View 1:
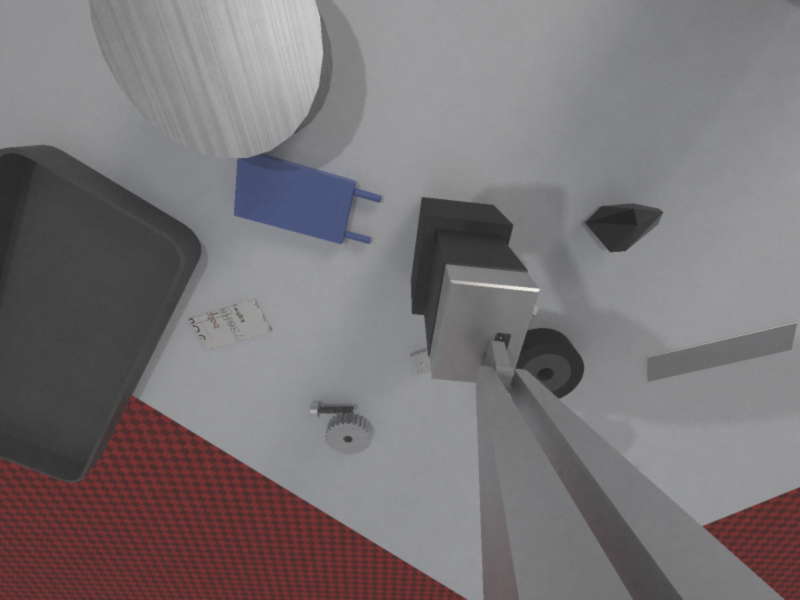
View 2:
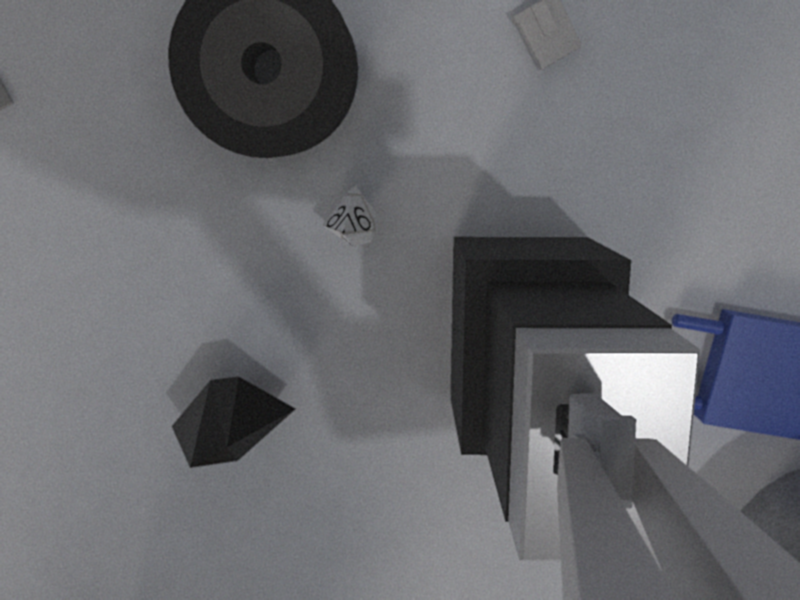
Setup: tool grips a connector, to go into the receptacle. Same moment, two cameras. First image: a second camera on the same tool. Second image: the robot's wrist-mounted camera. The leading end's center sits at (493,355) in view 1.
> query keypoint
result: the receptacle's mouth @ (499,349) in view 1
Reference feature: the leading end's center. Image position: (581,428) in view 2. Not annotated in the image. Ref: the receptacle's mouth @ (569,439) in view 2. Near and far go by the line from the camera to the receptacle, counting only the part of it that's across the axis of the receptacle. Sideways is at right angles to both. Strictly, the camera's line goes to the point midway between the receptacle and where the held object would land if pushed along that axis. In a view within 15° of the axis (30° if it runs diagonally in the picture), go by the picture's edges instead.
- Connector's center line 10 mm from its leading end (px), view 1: (497,374)
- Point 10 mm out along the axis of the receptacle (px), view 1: (506,366)
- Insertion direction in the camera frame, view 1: [0.01, -0.46, 0.89]
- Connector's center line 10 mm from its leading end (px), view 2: (602,449)
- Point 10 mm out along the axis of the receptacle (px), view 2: (583,464)
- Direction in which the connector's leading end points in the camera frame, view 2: [-0.08, -0.16, 0.98]
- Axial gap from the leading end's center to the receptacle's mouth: 1 mm
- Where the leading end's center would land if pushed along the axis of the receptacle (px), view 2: (580,427)
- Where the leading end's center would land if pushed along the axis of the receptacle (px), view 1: (492,354)
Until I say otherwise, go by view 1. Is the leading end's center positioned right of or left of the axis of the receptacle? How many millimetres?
3 mm left
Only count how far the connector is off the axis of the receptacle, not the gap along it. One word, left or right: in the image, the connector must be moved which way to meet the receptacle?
right
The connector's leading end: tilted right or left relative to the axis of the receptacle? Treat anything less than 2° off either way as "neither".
Right
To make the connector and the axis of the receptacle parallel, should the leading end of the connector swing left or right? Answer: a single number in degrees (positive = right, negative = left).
-6
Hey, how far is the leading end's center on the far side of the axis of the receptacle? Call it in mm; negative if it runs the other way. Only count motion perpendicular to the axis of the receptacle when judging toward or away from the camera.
+1
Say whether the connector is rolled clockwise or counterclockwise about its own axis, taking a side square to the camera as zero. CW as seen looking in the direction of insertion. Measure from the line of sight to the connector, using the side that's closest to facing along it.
Clockwise
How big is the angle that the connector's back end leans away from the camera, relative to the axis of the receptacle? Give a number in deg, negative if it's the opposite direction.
0
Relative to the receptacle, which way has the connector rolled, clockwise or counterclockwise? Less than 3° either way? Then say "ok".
ok
